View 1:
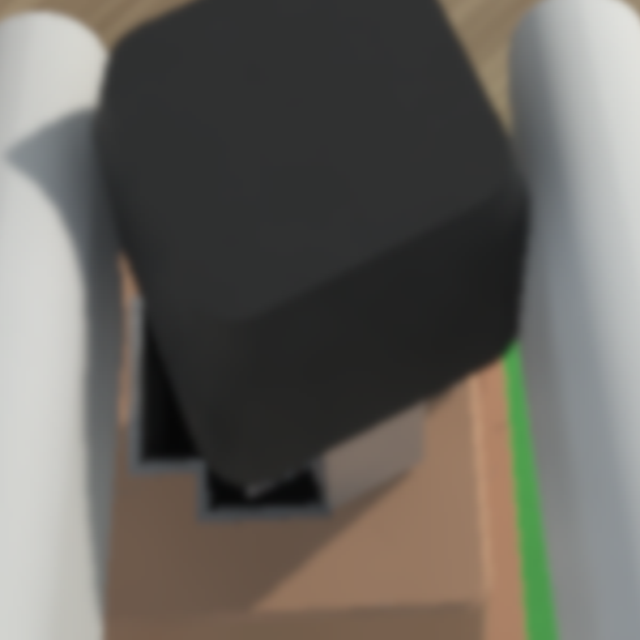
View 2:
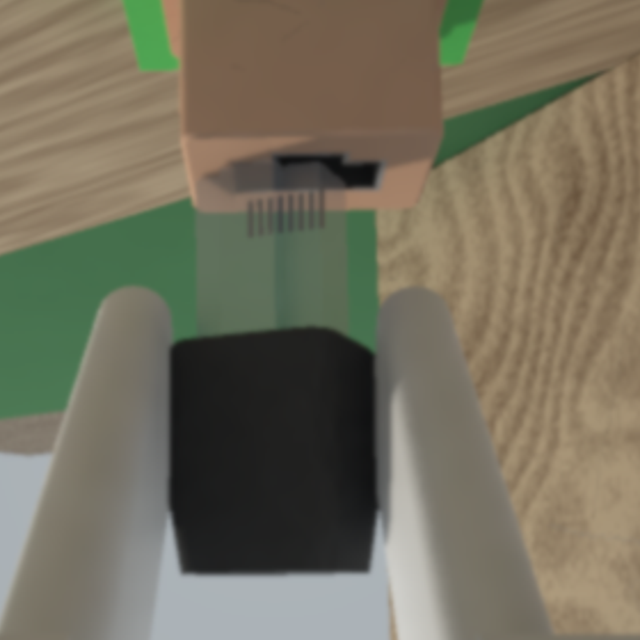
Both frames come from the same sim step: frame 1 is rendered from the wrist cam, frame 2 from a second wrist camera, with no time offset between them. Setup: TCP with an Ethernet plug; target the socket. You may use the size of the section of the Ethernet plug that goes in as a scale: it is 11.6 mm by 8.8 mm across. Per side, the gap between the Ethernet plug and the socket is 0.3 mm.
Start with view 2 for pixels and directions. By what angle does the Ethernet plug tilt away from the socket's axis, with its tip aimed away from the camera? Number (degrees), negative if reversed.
0
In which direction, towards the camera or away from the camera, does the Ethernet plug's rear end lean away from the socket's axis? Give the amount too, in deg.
0 deg
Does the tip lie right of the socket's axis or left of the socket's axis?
Left
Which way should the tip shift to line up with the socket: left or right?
Right
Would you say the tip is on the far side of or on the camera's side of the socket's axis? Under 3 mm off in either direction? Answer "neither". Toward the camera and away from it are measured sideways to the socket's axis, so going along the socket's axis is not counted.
neither
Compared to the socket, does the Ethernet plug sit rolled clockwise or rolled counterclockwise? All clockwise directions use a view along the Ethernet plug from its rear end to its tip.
Counterclockwise
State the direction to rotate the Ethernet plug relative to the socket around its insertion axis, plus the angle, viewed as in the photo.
clockwise, 23°
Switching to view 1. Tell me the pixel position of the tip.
(329, 375)
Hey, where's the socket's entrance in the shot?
(261, 378)
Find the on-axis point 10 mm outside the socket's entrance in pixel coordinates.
(249, 315)
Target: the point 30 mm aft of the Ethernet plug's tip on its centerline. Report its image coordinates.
(307, 154)
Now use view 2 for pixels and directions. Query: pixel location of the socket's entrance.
(309, 176)
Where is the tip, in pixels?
(271, 179)
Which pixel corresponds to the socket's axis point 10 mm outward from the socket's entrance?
(312, 286)
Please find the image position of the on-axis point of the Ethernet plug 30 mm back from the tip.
(275, 518)
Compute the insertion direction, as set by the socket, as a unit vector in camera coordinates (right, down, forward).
[-0.02, -0.99, 0.15]
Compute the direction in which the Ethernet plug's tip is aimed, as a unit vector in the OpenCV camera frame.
[-0.01, -0.99, 0.15]
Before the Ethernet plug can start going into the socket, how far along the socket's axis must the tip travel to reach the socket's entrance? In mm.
0.2 mm
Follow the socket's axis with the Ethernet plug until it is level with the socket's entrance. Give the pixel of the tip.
(270, 177)
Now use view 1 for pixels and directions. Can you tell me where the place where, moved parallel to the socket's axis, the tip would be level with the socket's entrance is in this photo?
(329, 376)
